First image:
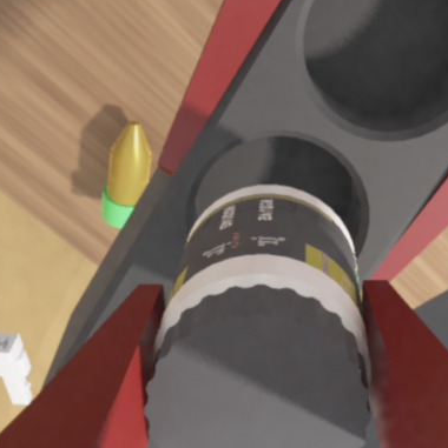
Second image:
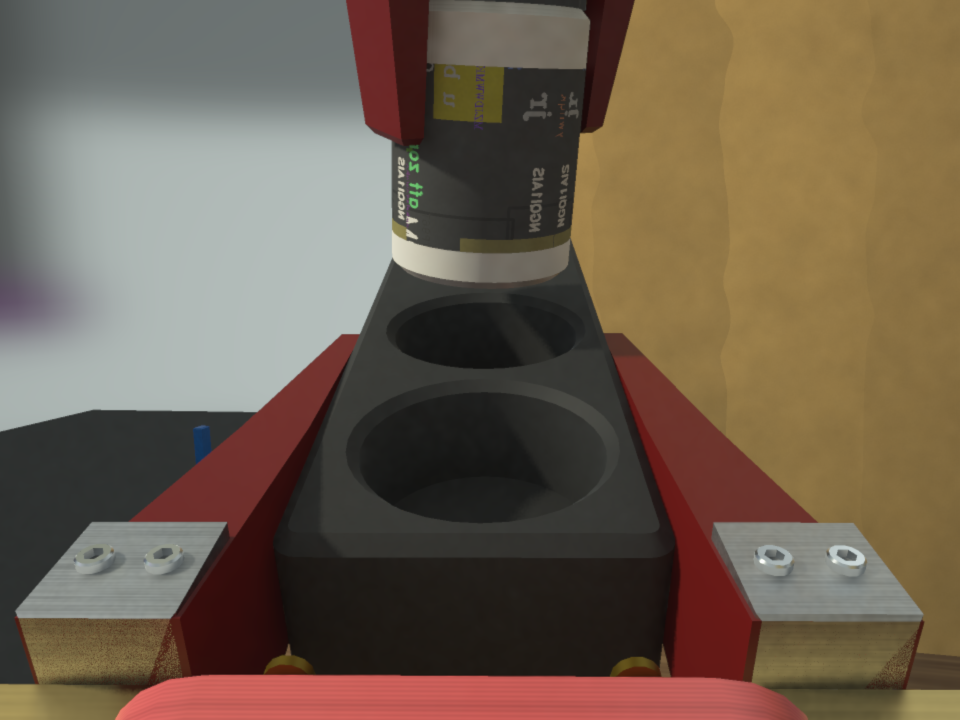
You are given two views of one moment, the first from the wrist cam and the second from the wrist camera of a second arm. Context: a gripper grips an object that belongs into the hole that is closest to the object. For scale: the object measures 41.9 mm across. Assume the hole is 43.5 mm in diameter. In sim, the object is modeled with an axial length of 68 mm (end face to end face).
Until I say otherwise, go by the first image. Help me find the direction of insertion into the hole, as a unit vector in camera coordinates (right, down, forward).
[-0.02, -0.43, 0.90]
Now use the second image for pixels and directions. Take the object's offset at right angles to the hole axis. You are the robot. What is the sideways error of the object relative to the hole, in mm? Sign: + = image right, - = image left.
-1.2 mm
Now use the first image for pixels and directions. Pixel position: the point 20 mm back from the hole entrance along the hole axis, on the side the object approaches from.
(280, 249)
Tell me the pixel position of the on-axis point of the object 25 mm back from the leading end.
(266, 307)
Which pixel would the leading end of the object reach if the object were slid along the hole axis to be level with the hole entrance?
(268, 243)
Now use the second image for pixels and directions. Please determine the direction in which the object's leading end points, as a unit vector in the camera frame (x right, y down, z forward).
[-0.04, 0.92, 0.39]
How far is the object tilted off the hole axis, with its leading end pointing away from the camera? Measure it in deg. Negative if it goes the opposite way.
-2
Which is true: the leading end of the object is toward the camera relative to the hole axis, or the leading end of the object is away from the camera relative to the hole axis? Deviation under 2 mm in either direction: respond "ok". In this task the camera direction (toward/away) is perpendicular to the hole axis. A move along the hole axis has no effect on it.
Away
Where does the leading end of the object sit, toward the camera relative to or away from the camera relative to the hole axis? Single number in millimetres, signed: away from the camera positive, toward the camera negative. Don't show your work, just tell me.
6.8
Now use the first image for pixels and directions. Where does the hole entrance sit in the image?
(277, 220)
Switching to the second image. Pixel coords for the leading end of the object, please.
(480, 264)
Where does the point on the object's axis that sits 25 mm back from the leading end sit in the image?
(484, 157)
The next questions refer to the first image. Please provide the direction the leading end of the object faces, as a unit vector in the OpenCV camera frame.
[0.04, -0.43, 0.90]
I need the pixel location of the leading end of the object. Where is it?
(269, 263)
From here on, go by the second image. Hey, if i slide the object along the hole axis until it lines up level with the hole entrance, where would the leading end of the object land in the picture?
(480, 315)
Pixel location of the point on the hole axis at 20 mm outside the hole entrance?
(484, 245)
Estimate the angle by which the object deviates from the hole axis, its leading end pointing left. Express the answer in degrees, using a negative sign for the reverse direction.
3
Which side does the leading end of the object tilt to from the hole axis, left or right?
Left
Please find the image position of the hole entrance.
(485, 326)
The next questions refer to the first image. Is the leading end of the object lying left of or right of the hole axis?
Left
